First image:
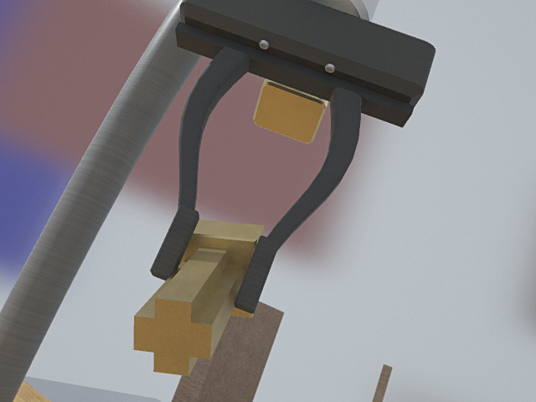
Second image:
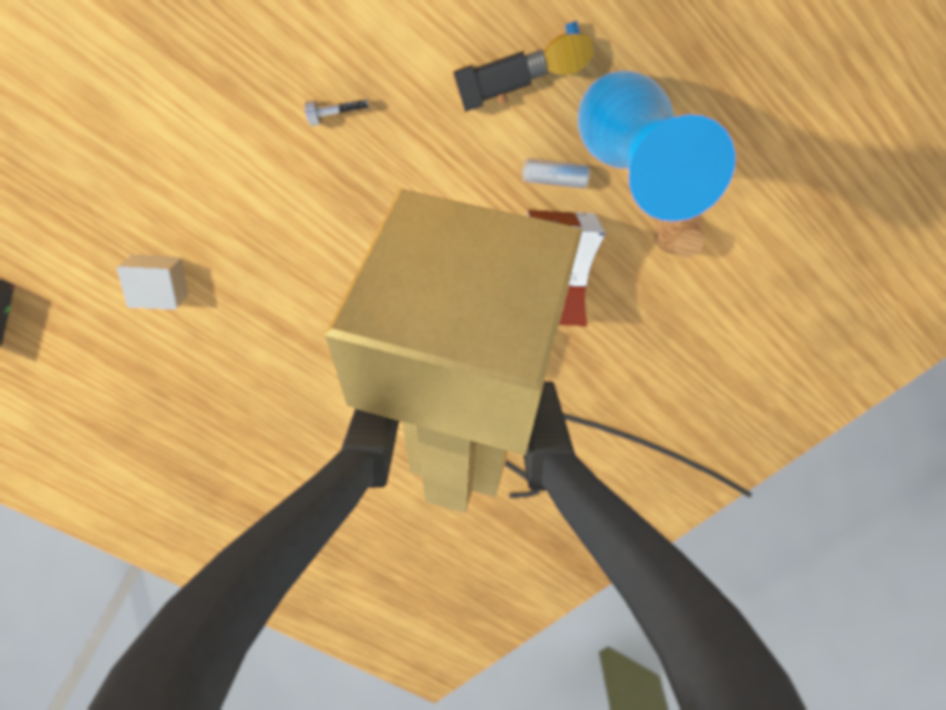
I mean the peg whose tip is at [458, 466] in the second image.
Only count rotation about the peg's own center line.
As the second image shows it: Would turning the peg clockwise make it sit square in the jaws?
No
